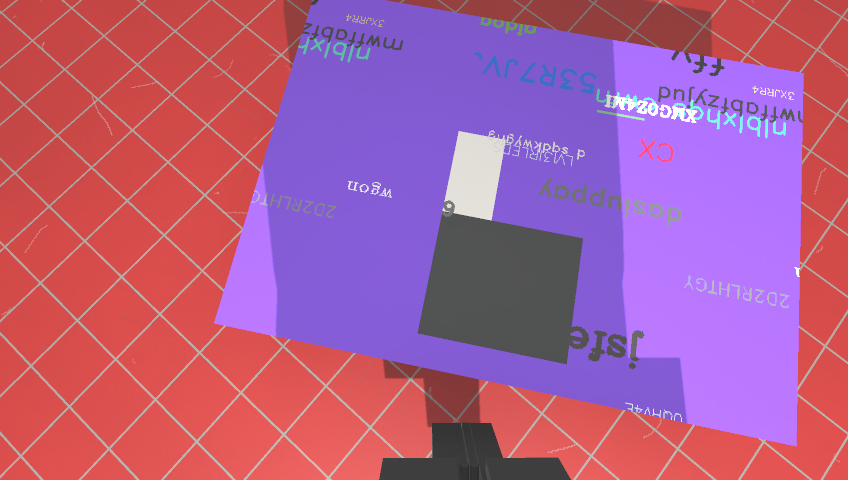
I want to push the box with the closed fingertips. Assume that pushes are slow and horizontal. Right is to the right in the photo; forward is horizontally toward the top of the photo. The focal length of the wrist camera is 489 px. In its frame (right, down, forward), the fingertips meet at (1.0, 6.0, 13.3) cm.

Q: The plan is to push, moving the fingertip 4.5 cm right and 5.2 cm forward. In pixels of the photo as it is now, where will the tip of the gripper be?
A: (610, 272)

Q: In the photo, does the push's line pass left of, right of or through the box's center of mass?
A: Right of it

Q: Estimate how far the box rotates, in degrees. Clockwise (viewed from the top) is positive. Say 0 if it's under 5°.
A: -31

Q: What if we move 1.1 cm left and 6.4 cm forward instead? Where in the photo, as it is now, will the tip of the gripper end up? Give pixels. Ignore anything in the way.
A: (422, 233)

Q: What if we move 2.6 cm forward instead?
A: (459, 360)

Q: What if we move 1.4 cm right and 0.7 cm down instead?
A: (508, 455)
